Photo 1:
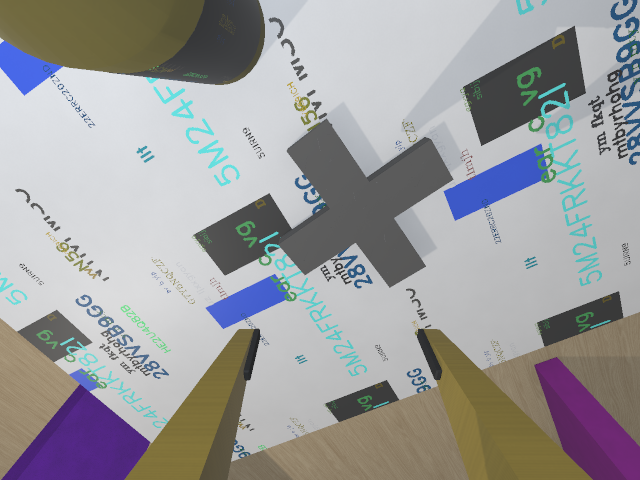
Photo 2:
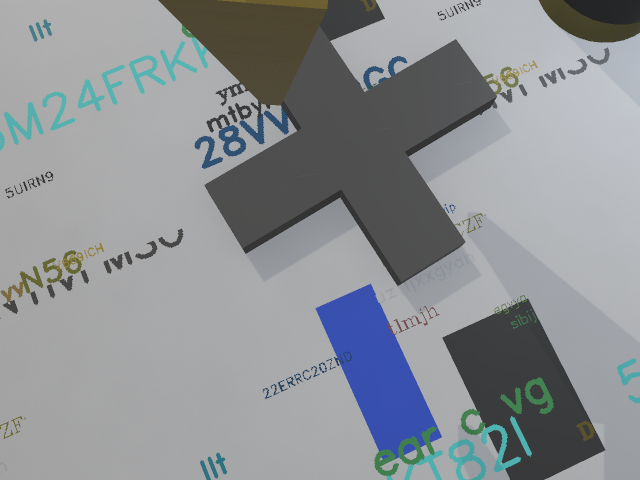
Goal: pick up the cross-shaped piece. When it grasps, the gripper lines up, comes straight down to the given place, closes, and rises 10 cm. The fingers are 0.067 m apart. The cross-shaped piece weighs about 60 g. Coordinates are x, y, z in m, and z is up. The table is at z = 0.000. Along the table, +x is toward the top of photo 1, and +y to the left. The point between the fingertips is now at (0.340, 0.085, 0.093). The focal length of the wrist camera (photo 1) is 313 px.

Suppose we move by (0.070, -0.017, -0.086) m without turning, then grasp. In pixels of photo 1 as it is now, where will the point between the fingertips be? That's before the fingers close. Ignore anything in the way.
(361, 138)

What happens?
A finger hits the cross-shaped piece on the way in.

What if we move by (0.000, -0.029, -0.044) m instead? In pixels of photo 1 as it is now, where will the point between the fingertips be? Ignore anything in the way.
(386, 277)

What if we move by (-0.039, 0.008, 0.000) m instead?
(321, 396)

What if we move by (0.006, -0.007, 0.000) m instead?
(355, 321)
